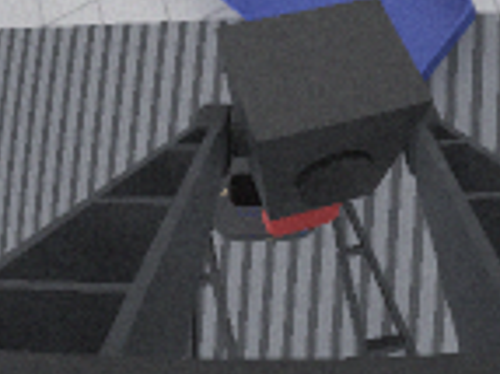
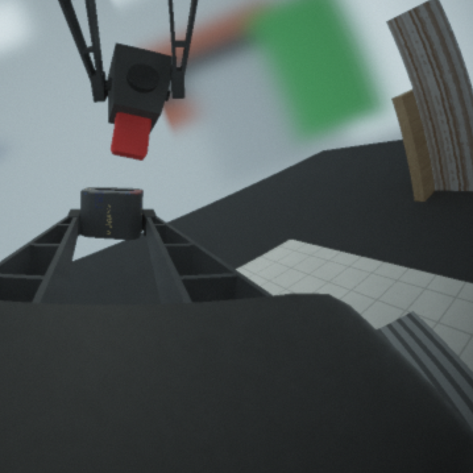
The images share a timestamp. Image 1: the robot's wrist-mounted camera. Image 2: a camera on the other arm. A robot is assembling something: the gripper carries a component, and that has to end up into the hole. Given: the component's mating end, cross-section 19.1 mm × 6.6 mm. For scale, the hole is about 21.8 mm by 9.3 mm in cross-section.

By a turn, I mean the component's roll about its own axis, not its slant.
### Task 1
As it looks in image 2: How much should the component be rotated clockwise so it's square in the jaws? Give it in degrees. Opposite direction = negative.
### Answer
-19
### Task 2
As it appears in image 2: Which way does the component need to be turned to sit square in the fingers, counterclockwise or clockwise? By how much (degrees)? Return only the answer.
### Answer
19 degrees counterclockwise
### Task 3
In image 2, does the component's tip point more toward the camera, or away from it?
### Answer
toward
